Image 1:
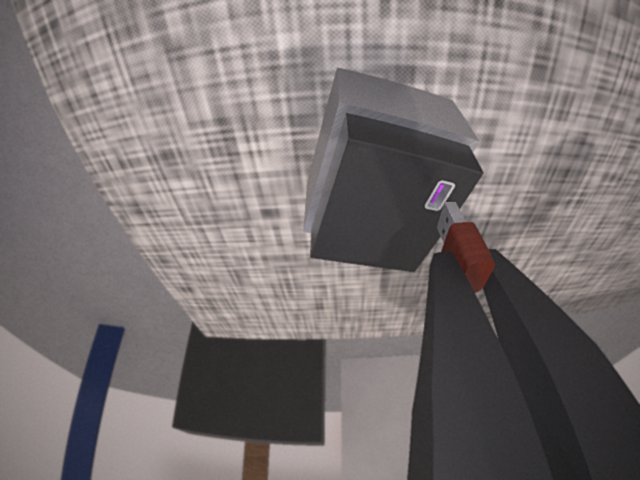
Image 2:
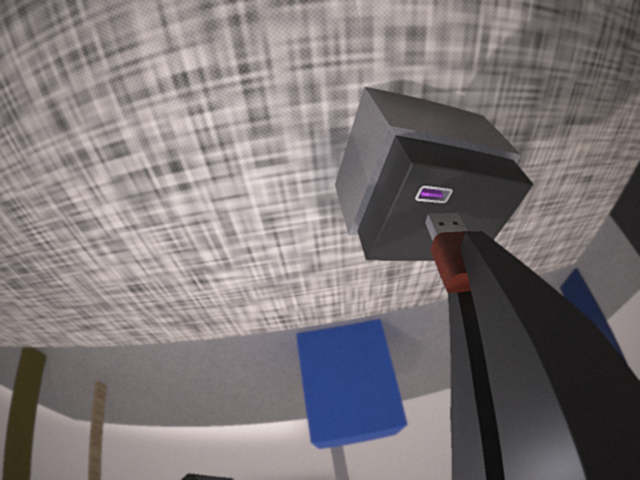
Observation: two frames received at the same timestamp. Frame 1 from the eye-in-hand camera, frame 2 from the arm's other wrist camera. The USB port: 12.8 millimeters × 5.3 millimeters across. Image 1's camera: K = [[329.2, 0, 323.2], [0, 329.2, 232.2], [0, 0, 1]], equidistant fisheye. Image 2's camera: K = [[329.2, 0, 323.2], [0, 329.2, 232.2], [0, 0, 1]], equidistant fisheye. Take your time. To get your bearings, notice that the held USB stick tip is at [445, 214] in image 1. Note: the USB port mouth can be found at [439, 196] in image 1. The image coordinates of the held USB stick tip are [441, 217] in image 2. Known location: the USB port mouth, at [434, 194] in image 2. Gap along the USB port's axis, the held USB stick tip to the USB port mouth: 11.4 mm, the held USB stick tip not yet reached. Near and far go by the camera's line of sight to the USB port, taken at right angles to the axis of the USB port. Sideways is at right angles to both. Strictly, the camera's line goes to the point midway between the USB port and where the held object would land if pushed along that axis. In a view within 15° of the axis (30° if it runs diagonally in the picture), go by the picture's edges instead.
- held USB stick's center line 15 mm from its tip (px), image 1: [460, 244]
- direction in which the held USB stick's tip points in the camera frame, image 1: [-0.06, -0.69, 0.72]
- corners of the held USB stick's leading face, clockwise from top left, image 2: [427, 213], [458, 212], [455, 221], [425, 223]
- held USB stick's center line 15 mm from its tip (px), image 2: [455, 247]
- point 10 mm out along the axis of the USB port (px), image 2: [444, 213]
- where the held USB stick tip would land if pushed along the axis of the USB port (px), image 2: [430, 196]
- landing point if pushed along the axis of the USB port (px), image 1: [438, 193]
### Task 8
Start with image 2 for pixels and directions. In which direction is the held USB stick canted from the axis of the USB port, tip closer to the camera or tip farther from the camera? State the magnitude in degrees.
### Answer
6 degrees farther
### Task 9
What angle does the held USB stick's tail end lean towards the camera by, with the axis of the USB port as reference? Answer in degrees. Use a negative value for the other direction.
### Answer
6
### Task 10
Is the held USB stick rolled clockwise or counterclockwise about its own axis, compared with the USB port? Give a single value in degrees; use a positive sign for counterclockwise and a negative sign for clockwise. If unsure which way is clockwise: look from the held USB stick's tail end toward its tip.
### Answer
13
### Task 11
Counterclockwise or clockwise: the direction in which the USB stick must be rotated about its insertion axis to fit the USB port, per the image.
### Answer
clockwise
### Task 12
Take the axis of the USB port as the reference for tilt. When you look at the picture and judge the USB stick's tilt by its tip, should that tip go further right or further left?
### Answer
The tip should go further left.
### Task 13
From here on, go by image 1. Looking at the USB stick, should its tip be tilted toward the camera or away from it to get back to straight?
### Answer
toward
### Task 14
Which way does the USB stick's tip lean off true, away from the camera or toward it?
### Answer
Away
